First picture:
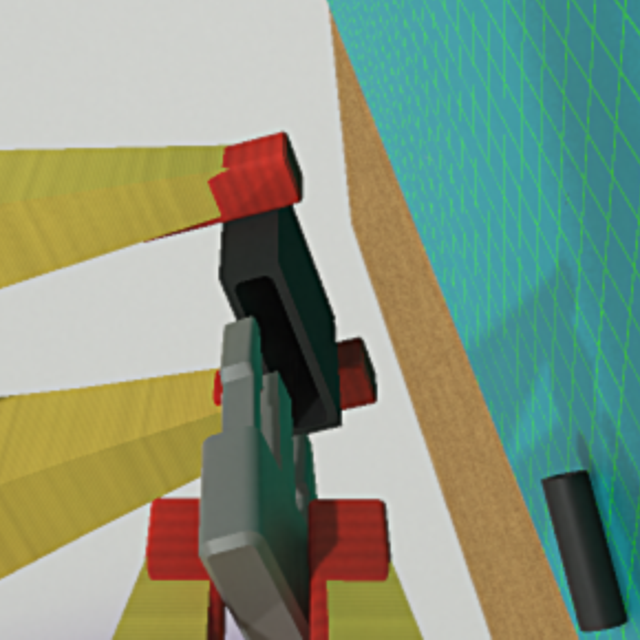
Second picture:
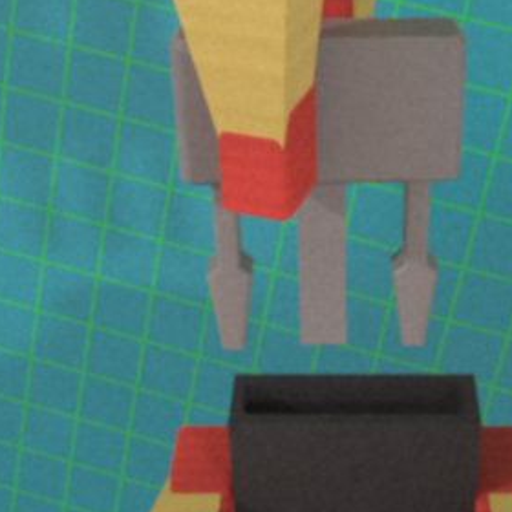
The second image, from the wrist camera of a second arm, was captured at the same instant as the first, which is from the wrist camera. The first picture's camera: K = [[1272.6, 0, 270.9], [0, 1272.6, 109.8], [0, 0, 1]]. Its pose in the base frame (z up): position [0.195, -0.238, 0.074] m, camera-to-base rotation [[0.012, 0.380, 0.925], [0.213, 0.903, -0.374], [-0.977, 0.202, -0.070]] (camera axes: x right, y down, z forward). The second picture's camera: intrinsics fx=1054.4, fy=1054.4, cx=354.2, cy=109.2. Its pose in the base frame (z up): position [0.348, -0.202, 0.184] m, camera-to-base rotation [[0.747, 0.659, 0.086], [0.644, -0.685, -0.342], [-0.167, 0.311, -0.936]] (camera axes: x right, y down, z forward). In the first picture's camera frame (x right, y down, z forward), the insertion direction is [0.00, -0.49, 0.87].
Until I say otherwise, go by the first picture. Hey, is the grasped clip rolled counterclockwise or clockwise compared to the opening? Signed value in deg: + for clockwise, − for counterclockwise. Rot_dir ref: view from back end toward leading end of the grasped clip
-2
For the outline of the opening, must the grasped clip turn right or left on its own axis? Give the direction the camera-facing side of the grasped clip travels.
Right
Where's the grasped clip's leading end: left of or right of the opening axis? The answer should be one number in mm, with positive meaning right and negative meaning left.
-2.0
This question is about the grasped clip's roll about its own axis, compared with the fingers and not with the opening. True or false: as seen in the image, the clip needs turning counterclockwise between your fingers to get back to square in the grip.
False
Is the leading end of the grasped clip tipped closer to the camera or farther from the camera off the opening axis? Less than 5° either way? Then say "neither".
neither
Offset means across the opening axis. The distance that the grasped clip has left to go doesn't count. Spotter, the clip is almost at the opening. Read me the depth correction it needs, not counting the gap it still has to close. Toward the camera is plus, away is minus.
-3.5 mm
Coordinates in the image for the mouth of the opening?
x=282, y=355
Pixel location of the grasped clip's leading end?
x=269, y=387
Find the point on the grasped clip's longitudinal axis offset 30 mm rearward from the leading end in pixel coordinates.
x=273, y=556
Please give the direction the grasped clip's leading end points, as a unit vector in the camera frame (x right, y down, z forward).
[-0.02, -0.48, 0.88]
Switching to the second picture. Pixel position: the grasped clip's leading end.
x=323, y=335
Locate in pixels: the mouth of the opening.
x=354, y=398
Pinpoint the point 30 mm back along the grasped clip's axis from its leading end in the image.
x=320, y=124
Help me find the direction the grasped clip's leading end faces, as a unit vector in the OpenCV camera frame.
[0.00, 0.90, 0.45]
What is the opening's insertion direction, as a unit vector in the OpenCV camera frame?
[0.00, 0.88, 0.47]
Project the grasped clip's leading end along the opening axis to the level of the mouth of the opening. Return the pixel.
x=324, y=402
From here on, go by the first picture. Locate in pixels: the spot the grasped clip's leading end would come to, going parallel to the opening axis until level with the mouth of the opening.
x=269, y=336
